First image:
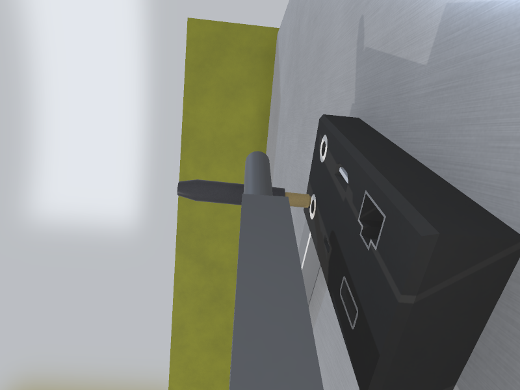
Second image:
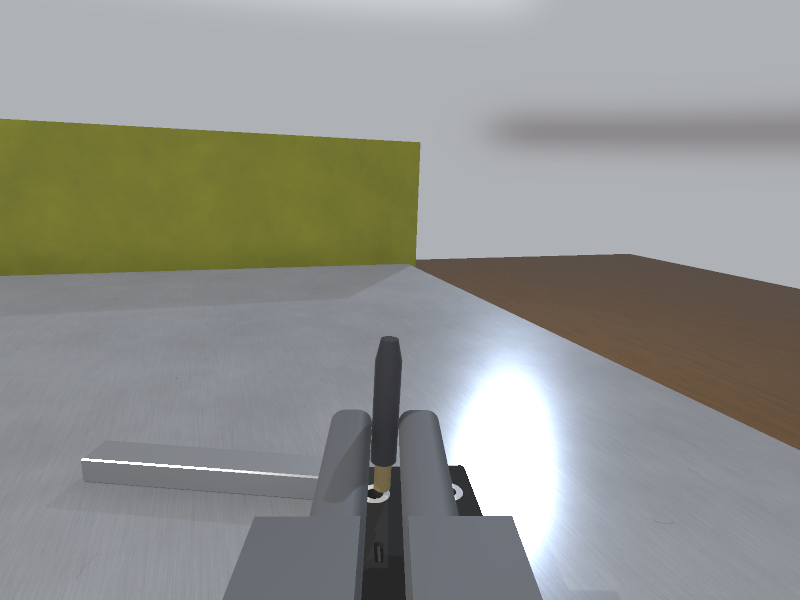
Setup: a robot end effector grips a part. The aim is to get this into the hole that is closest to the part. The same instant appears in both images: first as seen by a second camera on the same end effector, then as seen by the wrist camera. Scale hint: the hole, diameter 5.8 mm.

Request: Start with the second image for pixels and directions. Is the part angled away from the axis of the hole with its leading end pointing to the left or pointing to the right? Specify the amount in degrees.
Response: 1 degree left
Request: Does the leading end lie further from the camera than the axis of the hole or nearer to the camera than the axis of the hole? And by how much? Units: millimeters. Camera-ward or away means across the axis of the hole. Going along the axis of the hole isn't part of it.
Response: 0 mm
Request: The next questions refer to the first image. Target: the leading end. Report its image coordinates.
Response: [310, 201]
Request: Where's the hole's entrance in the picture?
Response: [312, 206]
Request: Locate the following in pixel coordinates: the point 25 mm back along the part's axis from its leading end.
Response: [248, 195]
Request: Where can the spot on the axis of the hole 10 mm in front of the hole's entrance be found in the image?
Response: [288, 204]
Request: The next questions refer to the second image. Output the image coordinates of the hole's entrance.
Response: [374, 493]
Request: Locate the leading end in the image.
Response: [381, 489]
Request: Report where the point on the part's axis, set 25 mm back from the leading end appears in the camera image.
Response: [385, 420]
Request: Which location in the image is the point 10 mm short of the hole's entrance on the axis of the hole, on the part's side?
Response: [375, 466]
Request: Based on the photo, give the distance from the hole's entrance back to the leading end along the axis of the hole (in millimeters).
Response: 2
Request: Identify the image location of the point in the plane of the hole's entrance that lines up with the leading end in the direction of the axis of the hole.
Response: [381, 493]
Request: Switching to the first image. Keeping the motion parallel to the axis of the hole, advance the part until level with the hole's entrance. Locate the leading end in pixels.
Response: [313, 201]
